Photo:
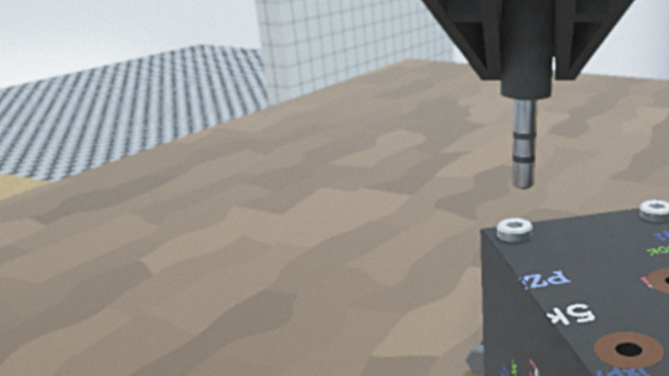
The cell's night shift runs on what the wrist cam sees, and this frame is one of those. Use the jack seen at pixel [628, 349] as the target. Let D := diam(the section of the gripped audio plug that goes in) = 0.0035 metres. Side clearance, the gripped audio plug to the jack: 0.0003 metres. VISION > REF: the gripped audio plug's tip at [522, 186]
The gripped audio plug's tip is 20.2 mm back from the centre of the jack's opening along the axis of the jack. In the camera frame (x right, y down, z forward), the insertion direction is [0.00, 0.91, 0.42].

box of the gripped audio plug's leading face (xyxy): [514, 183, 530, 189]
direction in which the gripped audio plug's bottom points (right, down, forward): [-0.04, 0.91, 0.42]
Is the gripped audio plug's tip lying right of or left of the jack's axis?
left
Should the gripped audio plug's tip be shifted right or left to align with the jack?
right
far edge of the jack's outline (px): [628, 342]
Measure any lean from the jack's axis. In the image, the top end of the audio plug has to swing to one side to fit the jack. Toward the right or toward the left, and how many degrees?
Toward the left, 2°
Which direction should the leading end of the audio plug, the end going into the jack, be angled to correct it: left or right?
right
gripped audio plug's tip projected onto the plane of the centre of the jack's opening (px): [523, 304]
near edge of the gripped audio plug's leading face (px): [522, 189]
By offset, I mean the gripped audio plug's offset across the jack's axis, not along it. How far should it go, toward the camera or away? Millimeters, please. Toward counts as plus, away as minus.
+13 mm
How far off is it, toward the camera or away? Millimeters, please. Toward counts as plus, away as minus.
-13 mm
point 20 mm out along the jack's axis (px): [636, 222]
